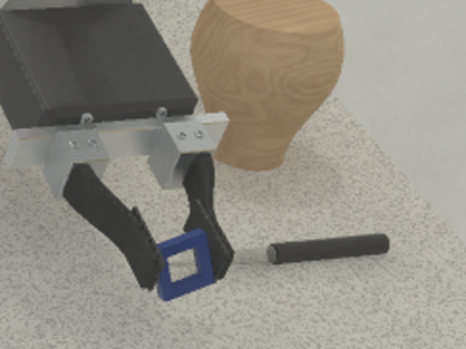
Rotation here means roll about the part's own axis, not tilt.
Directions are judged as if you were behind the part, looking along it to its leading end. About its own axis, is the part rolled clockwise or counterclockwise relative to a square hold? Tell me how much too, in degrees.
15.3 degrees clockwise
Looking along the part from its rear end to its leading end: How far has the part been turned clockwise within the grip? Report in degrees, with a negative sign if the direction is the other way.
+15.3
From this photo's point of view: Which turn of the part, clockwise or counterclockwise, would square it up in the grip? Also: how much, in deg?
15.3 degrees clockwise
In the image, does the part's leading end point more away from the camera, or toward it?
toward
